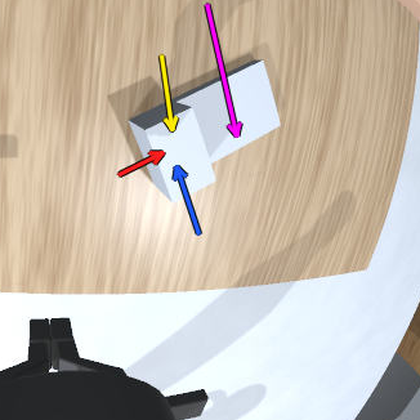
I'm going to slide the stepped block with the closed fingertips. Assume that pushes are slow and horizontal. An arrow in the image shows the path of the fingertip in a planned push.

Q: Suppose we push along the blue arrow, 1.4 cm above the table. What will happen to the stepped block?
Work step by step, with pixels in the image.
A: The push goes from (198, 233) to (176, 167).
In the image, it goes mostly up.
The center of mass is at (198, 133).
The push's line passes left of the center of mass.
Pushing up, left of the center of mass, turns it clockwise.
Answer: It slides, and turns clockwise by about 20° (seen from above).
